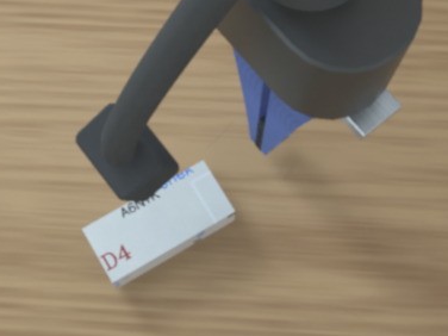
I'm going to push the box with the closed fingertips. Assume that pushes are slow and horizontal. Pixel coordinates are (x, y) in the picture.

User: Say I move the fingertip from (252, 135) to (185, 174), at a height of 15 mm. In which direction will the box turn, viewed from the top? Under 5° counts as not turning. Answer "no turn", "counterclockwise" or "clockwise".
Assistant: counterclockwise
